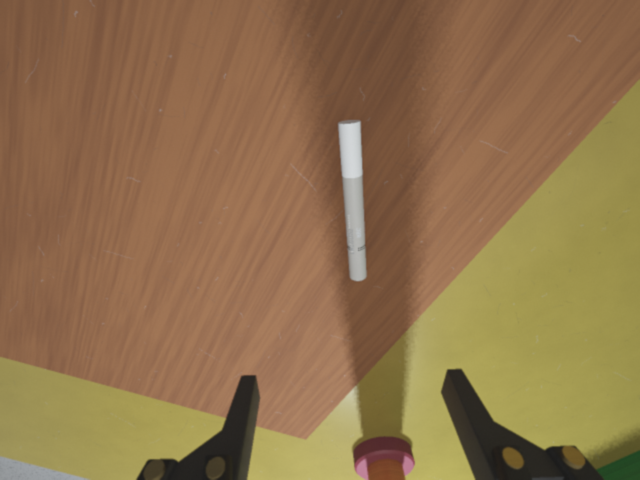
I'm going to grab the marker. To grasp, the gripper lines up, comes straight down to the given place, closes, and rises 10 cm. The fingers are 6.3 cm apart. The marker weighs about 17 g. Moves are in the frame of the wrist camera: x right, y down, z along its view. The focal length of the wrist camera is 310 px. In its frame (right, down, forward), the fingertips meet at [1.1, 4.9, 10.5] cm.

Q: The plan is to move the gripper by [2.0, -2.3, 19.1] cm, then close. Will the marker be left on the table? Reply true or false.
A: false

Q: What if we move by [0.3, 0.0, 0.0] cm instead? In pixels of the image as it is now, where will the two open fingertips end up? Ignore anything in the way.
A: [268, 386] and [453, 381]

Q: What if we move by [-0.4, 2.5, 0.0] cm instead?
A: [246, 461] and [432, 455]
